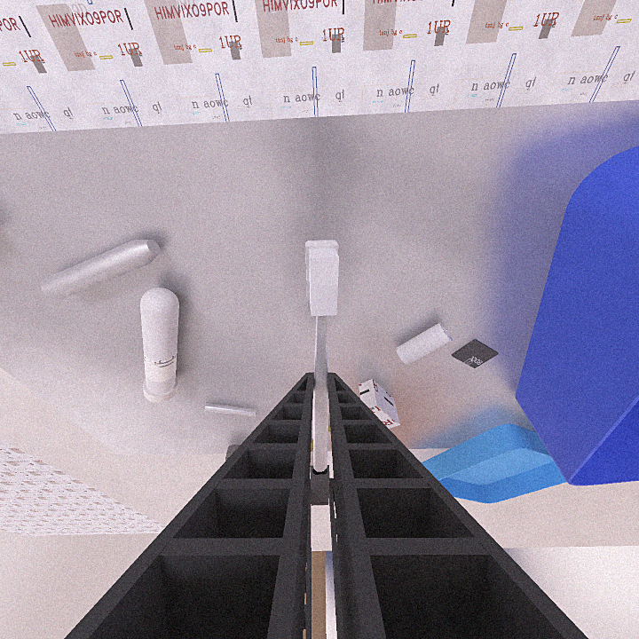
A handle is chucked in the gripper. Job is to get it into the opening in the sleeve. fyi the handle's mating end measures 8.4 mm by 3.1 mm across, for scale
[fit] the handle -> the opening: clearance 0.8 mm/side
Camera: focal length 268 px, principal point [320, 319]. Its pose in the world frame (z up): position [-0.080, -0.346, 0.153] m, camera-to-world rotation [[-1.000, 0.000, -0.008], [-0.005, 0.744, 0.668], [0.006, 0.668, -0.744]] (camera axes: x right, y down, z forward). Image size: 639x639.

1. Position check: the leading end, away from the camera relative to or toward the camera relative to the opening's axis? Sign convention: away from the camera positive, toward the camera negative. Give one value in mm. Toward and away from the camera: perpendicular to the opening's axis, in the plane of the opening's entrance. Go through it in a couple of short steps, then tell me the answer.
Leading end at [320, 470], opening at [319, 470]
Gap along the axis ≈ 10.1 mm
Pushed straight in, it lands at [320, 478]
Its miss has a component of 7.6 px toward the camera
Scale that way ≈ 1.56 px/mm
Offset = 7.6 / 1.56 = 4.9 mm
=> -4.9
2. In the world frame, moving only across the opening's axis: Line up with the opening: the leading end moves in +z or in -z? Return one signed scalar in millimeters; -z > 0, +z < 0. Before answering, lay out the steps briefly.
Move right ≈ -0.2 mm, along [-1.00, 0.00, 0.01]
Move away from the camera ≈ 4.9 mm, along [-0.01, 0.16, -0.99]
z: -0.2 × 0.01 + 4.9 × -0.99 = -4.9 mm
=> 4.9
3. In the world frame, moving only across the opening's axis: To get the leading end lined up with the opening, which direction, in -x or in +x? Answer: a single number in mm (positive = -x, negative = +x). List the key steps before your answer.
Move right ≈ -0.2 mm, along [-1.00, 0.00, 0.01]
Move away from the camera ≈ 4.9 mm, along [-0.01, 0.16, -0.99]
x: -0.2 × -1.0 + 4.9 × -0.01 = 0.2 mm
=> -0.2
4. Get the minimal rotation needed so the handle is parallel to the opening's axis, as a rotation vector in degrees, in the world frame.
[0, 0, 0]
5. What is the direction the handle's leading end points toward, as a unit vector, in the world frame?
[0.00, 0.99, 0.16]
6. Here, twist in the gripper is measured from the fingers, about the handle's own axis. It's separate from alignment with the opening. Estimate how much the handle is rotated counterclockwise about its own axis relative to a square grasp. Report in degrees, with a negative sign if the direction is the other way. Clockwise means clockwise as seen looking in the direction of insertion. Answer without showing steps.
4
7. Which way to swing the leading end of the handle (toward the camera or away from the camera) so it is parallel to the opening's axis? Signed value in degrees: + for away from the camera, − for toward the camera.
0
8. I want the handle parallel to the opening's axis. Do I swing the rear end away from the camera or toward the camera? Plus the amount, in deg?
0 degrees
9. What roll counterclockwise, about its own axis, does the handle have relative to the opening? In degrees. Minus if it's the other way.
3
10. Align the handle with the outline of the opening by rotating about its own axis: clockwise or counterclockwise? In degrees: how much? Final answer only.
clockwise, 3 degrees
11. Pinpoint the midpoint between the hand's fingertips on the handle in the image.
[320, 380]
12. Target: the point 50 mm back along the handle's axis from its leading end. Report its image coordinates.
[320, 419]
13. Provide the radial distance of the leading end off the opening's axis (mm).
4.9 mm
